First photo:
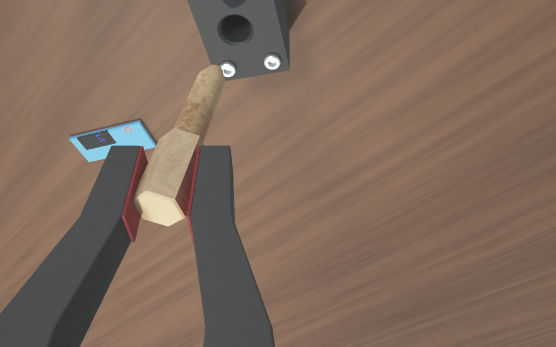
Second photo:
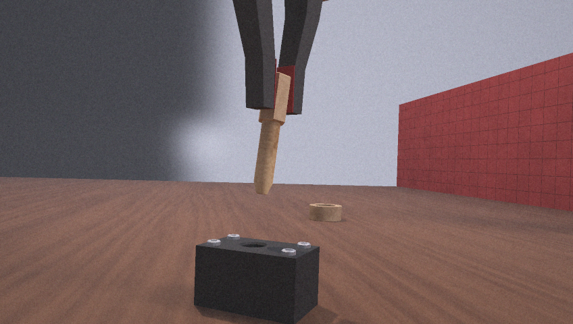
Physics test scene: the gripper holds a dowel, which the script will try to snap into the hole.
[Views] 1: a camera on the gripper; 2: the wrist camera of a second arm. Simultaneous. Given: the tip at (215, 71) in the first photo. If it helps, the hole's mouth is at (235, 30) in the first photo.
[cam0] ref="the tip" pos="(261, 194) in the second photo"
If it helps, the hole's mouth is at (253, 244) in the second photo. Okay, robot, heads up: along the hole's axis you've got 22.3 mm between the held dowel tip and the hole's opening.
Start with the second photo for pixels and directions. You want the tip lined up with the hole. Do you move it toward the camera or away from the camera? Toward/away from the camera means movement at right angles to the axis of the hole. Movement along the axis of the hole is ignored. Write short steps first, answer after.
The second photo: tip at (261, 194), hole at (253, 244)
The first photo: tip at (215, 71), hole at (235, 30)
Let g be the gap along the axis, d the offset away from the second photo's camera, and s the offset to the right in the second photo
s ≈ 2.8 mm
In the second photo it looks 22.7 mm out along the axis: 0.98 g + 0.19 d = 22.7
In the first photo it looks -4.9 mm across the axis (right is positive): -0.67 d - 0.75 s = -4.9
Solving: g = 22.4 mm, d = 4.2 mm
So: Toward
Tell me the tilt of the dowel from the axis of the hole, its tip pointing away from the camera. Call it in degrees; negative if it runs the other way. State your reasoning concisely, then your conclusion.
If it were straight, the dowel would be seen about 86° from end-on
It's seen about 93° from end-on
Its rear end leans 93 - 86 = 7° away from the camera, so its tip points toward the camera
So: -7
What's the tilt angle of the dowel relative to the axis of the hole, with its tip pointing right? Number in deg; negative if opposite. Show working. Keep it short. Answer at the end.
Tip at (261, 194)
50 mm back along its center line: (276, 88)
If it were straight, that would be at (265, 84)
The difference has a component of 11.2 px right
At about 2.16 px/mm, that's 11.2 / 2.16 = 5.2 mm
Its rear end leans asin(5.2 / 50) = 6° that way, so its tip points left
So: -6
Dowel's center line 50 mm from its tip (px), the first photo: (165, 191)
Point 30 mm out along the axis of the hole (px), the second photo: (255, 177)
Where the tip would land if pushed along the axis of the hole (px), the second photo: (259, 242)
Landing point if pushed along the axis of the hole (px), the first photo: (221, 31)
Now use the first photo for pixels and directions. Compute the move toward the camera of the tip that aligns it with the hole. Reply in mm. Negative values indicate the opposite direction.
1.3
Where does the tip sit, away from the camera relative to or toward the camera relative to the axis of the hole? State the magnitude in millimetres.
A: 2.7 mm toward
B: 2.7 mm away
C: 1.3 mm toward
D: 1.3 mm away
D
